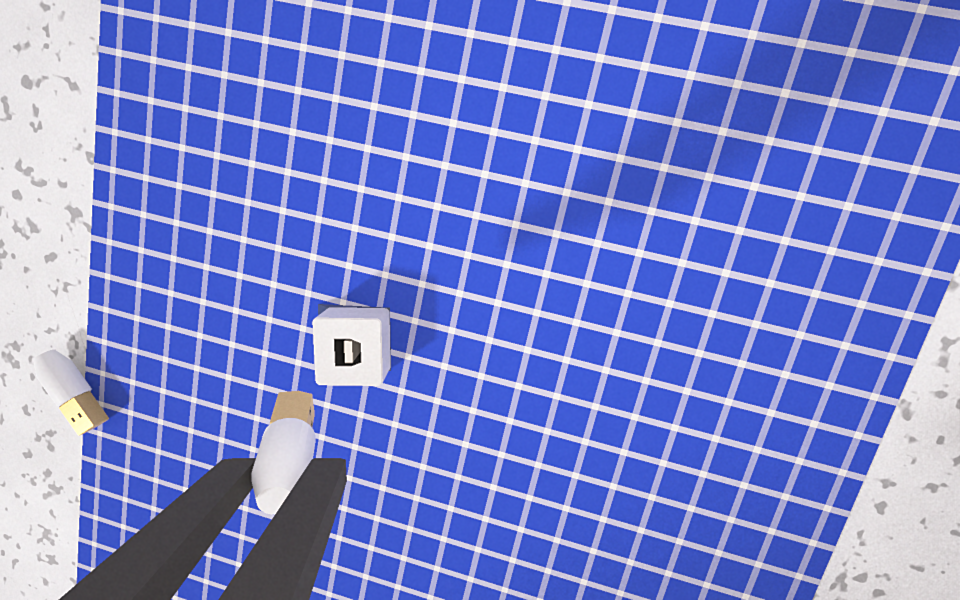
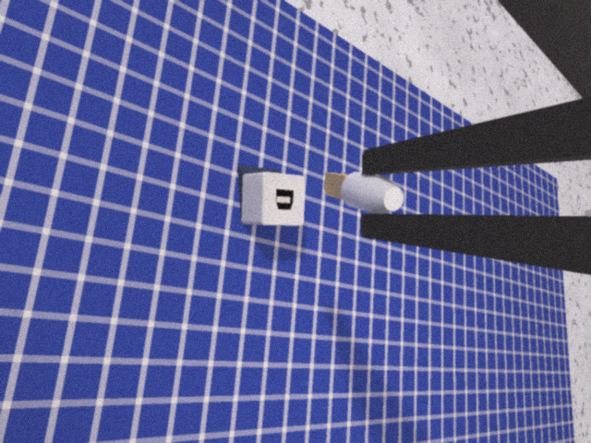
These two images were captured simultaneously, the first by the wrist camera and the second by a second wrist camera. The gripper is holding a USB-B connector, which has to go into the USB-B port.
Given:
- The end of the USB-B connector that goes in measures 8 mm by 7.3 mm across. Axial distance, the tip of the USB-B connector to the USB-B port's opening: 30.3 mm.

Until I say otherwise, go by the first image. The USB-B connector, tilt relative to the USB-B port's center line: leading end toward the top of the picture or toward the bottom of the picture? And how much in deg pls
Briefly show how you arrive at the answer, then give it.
Leading end at (297,404)
30 mm back along its center line: (275,499)
If it were straight, that would be at (239,471)
The difference has a component of 31.6 px toward the bottom of the picture
At about 5.06 px/mm, that's 31.6 / 5.06 = 6.2 mm
Its back end leans asin(6.2 / 30) = 12° that way, so its leading end points toward the top of the picture
So: up, 12 degrees
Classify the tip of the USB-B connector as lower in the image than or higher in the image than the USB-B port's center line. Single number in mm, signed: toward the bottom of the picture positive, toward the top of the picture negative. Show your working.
Leading end at (297,404), USB-B port at (347,352)
Gap along the axis ≈ 30.3 mm
Pushed straight in, it lands at (333,363)
Its miss has a component of 10.9 px toward the bottom of the picture
Scale that way ≈ 3.3 px/mm
Offset = 10.9 / 3.3 = 3.3 mm
So: 3.3
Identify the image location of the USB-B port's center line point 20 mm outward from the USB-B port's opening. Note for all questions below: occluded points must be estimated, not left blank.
(328,376)
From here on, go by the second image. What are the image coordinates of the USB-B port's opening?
(284,199)
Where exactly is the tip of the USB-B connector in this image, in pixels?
(334,184)
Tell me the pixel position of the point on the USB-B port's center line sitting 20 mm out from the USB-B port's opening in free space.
(320,198)
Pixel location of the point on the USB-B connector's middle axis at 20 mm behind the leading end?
(370,193)
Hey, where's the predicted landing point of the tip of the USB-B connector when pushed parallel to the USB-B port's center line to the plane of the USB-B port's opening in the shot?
(278,187)
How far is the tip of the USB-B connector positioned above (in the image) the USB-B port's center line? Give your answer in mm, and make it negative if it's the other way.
4.7
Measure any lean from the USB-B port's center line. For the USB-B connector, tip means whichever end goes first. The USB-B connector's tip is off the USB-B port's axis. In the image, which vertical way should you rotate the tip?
Down
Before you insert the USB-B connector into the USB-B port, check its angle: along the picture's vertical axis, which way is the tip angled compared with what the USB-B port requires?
Up
